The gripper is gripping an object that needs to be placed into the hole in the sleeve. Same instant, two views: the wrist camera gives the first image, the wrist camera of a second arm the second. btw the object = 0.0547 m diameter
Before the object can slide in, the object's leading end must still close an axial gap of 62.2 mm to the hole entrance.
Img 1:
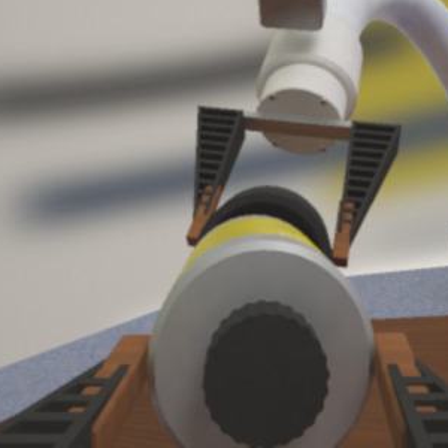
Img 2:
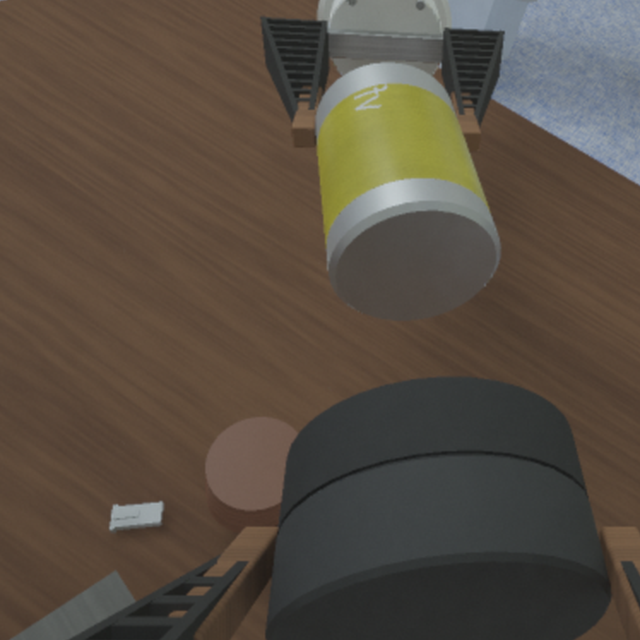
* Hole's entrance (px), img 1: (262, 264)
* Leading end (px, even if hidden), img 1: (253, 288)
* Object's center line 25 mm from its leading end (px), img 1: (256, 304)
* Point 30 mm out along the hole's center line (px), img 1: (257, 280)
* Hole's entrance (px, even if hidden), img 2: (433, 461)
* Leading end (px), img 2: (418, 270)
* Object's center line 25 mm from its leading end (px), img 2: (406, 216)
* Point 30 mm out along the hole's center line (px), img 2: (427, 363)
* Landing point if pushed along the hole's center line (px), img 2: (429, 449)
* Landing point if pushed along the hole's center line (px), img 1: (265, 252)

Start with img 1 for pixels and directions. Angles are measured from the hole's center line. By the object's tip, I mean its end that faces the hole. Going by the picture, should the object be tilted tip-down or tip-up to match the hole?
tip-up

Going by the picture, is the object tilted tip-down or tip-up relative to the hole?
tip-down

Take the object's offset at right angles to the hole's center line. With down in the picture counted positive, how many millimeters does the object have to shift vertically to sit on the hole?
5.6 mm

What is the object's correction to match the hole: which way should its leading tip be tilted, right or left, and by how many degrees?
Right, 7 degrees

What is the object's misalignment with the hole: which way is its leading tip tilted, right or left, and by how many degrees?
Left, 7 degrees

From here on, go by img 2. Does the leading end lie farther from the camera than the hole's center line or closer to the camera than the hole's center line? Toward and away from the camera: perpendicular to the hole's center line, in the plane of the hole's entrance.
Closer

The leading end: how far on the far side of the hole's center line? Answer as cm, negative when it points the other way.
-0.57
